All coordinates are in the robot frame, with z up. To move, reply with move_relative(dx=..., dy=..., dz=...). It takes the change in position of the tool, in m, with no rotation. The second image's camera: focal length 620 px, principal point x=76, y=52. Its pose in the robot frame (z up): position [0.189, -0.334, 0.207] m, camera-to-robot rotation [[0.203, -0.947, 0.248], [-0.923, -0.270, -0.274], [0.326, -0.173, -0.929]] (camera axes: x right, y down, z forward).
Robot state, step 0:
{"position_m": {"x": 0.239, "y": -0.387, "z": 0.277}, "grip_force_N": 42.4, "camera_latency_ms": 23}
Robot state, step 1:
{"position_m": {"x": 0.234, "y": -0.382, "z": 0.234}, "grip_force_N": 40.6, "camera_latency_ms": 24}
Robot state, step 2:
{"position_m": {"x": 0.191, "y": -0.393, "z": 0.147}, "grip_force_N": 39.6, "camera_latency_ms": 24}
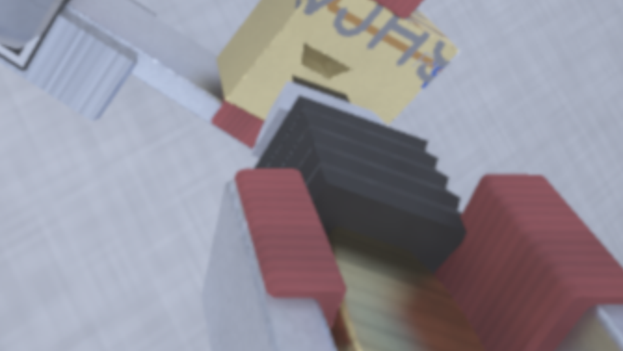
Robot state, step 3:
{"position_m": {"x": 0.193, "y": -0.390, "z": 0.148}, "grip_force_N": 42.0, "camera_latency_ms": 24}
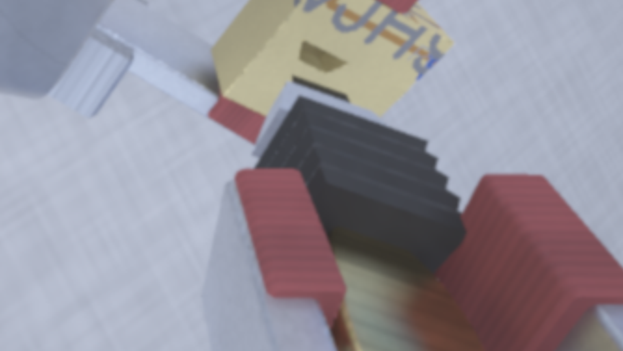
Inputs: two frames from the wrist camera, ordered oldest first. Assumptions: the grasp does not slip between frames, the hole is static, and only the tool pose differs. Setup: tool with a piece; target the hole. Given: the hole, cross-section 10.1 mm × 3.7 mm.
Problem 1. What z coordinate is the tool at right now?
0.148

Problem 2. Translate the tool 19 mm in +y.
move_relative(dx=0.000, dy=0.019, dz=0.000)

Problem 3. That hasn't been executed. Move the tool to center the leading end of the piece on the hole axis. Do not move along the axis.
move_relative(dx=0.000, dy=-0.004, dz=0.001)

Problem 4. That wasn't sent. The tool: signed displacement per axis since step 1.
{"x": -0.041, "y": -0.008, "z": -0.086}
